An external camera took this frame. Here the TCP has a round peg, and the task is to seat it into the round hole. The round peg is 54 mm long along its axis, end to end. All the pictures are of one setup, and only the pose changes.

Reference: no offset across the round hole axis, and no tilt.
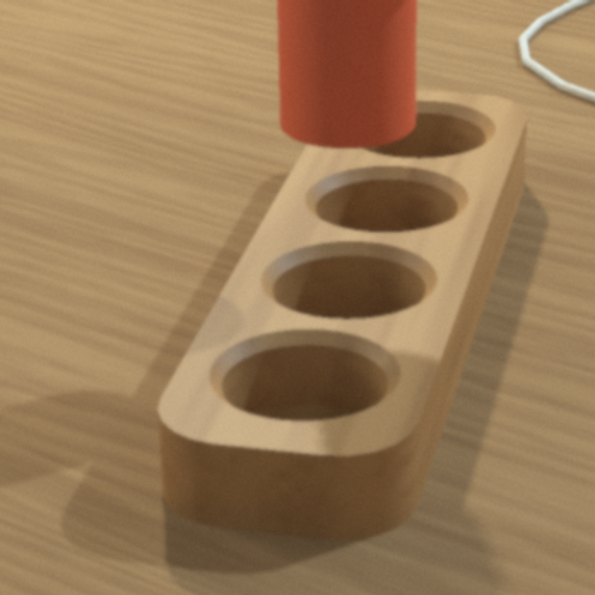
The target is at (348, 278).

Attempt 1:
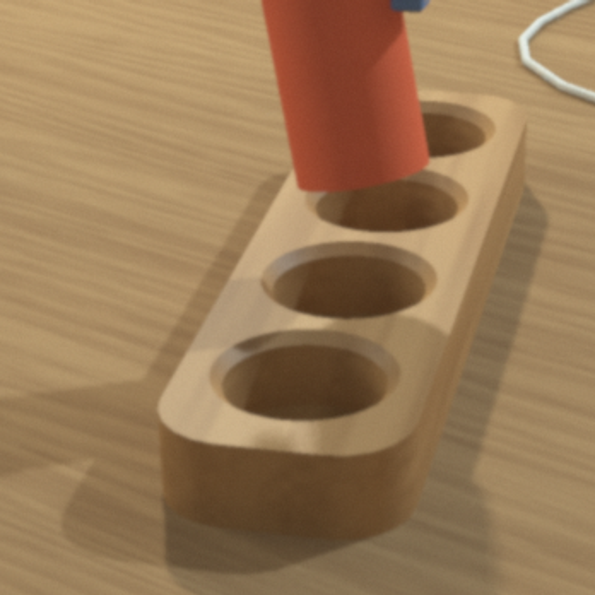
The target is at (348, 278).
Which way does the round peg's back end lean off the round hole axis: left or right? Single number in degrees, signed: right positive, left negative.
-10
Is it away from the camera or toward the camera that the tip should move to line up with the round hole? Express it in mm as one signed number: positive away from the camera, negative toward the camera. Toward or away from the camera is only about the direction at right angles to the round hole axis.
0.9
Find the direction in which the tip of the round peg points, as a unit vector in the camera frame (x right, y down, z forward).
[0.20, 0.94, 0.29]

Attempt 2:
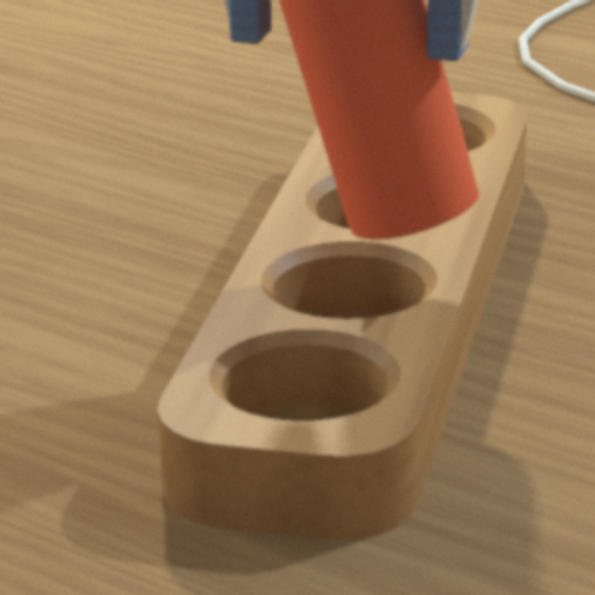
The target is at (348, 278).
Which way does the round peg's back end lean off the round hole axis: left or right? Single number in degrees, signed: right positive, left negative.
-16
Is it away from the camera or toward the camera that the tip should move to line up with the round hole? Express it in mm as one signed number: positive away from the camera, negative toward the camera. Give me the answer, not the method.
2.5
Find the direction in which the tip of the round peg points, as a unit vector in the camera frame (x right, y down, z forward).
[0.30, 0.87, 0.38]

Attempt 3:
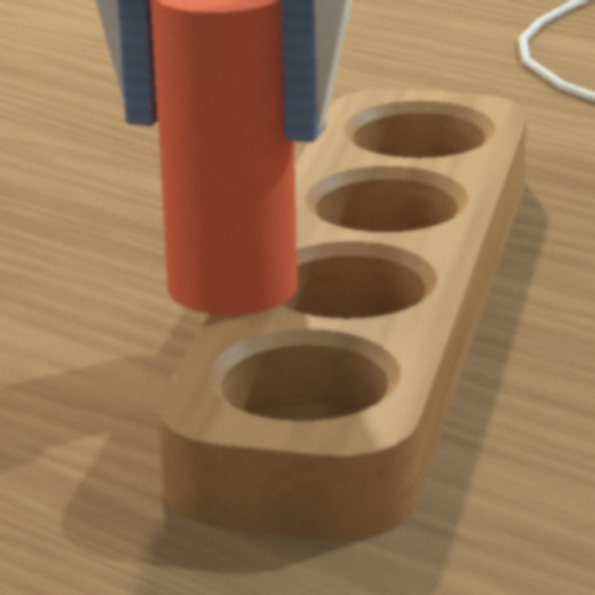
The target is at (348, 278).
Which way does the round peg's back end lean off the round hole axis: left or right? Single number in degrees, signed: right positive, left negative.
0
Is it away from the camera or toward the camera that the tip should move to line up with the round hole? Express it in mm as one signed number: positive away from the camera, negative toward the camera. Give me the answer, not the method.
1.9
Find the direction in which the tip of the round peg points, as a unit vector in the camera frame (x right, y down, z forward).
[0.04, 0.87, 0.49]

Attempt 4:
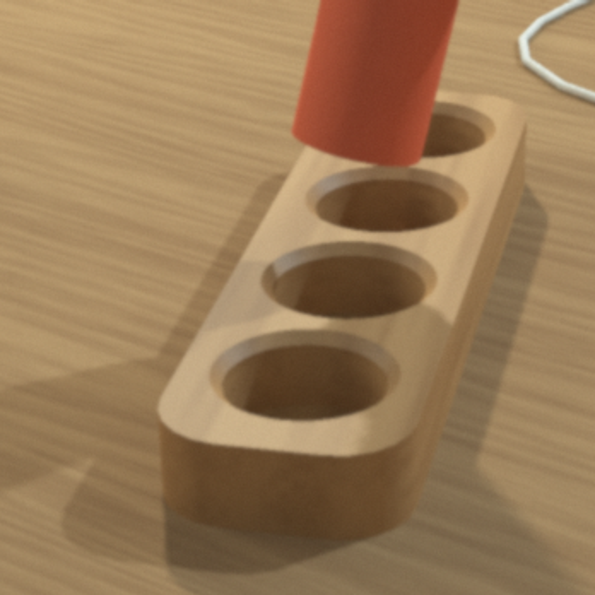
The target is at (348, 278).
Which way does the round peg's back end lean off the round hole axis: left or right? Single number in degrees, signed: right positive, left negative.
13
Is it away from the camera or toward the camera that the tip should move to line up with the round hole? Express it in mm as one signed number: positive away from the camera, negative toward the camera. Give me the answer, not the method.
-6.9
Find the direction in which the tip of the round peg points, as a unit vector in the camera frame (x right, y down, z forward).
[-0.20, 0.91, 0.36]

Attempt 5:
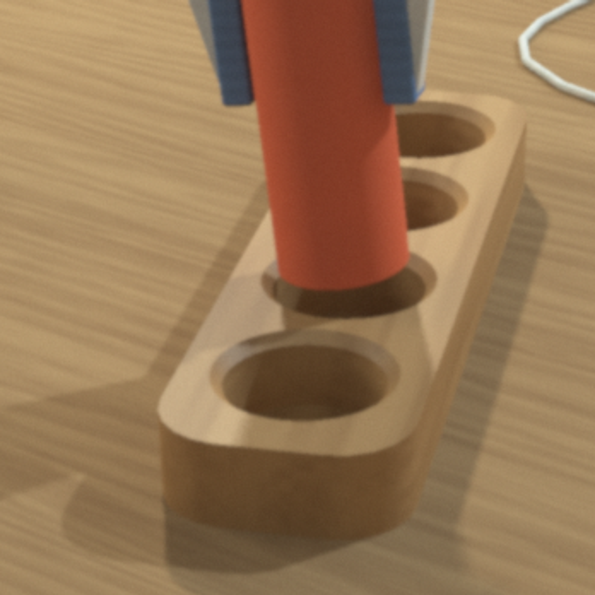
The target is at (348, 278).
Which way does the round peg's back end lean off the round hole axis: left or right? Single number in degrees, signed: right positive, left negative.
-6
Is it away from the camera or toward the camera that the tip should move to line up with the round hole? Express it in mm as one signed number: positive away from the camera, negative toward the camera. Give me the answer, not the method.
2.7
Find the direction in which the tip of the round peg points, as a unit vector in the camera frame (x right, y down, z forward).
[0.13, 0.88, 0.45]

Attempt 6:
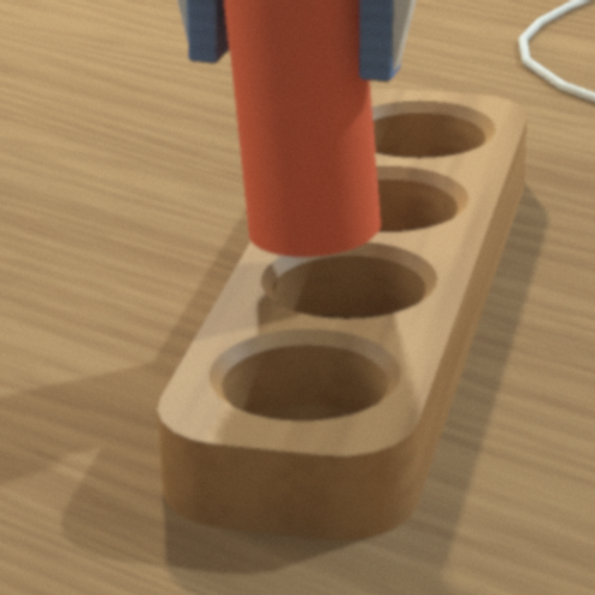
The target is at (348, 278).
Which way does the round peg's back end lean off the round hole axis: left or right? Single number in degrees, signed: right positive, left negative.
-4
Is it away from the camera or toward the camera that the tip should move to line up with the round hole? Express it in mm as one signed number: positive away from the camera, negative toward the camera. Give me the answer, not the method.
-0.3
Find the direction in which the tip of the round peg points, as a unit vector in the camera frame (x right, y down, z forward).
[0.10, 0.88, 0.47]
